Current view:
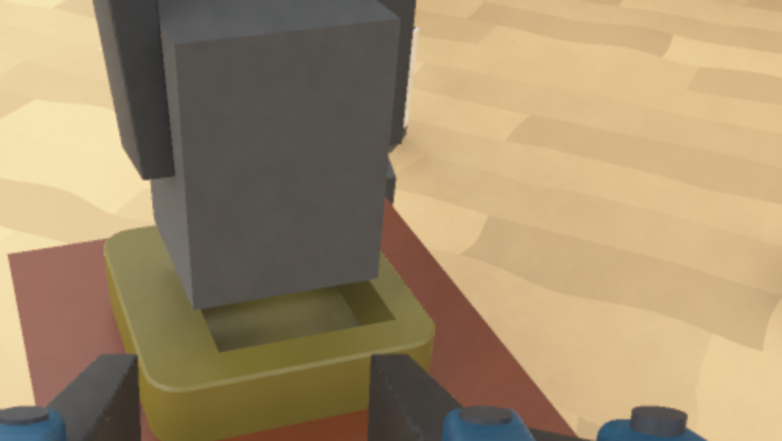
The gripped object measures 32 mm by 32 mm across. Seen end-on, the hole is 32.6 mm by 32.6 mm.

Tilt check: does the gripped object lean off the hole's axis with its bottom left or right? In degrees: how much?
Right, 1°
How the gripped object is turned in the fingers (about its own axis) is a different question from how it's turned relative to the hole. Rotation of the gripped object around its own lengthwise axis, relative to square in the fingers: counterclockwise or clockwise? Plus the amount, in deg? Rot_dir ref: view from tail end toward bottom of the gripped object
0°
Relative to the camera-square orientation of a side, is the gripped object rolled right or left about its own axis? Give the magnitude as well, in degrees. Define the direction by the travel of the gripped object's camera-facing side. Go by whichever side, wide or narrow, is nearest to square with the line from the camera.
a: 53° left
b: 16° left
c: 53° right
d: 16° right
d
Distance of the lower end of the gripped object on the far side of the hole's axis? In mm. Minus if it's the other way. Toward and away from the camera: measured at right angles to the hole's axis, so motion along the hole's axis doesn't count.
-1.7
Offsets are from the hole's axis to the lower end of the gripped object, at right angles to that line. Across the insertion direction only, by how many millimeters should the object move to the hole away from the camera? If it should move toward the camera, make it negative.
+1.7 mm
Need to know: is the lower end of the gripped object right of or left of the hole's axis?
Left
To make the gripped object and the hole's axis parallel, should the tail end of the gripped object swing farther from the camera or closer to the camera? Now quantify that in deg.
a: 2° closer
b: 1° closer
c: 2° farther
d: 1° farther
a
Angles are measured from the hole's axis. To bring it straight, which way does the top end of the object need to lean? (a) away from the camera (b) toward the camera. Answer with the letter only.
b
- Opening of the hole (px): [280, 284]
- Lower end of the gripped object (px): [260, 247]
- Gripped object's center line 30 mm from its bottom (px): [257, 75]
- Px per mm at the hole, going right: 5.4
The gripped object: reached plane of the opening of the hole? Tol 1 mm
No
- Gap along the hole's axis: 9.0 mm
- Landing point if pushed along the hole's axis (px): [260, 289]
